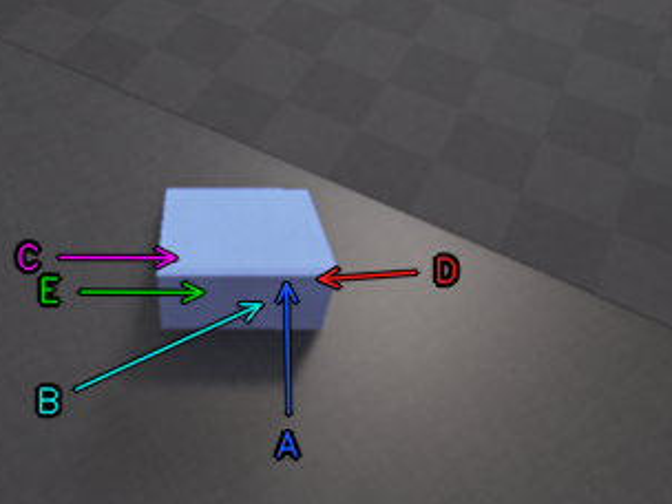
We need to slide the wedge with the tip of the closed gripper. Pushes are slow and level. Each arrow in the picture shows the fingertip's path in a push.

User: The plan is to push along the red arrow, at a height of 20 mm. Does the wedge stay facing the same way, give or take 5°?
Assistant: No.
